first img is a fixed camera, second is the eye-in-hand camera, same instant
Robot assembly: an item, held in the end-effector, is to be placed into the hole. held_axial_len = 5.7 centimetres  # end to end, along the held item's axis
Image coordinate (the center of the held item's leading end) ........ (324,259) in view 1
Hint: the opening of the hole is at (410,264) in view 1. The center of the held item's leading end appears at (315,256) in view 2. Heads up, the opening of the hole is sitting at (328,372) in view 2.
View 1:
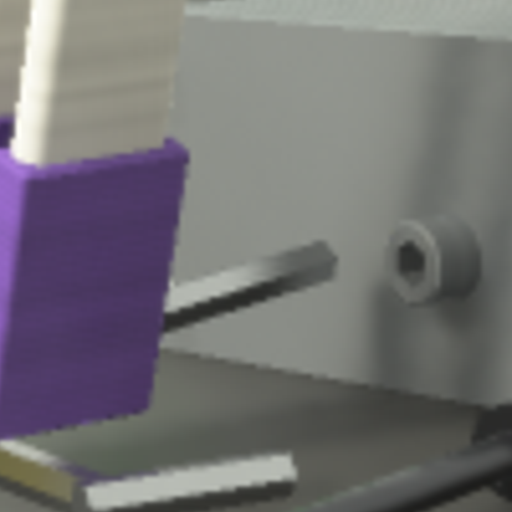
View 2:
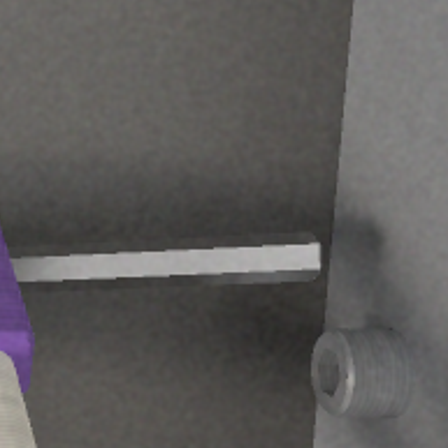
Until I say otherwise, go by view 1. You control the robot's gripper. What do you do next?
Tilt the item's tail end 6° up in the image and 3° farther from the camera, pivoting on its leading end. Twist it 19° counterclockwise, as seen from its tail end. Move the item 2.1 mm down in the image and 11.7 mm closer to the camera. Then slide it straight in.
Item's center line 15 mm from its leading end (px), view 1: (218,293)
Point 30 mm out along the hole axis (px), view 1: (179,306)
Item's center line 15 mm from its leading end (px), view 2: (153,263)
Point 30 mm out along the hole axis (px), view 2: (20,368)
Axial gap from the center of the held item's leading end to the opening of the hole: 2.1 mm
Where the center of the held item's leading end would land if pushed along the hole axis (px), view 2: (337,256)
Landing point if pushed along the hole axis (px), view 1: (339,257)

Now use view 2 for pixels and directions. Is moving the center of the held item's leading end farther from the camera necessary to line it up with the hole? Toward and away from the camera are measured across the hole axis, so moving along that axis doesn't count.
Yes
